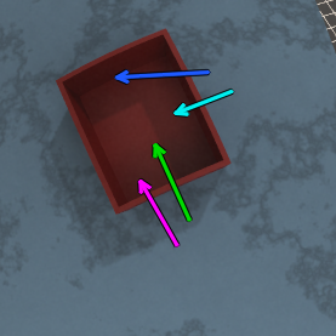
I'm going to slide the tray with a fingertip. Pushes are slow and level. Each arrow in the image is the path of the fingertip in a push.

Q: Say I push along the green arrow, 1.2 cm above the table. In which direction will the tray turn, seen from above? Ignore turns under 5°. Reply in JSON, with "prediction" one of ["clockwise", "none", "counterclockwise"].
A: {"prediction": "none"}
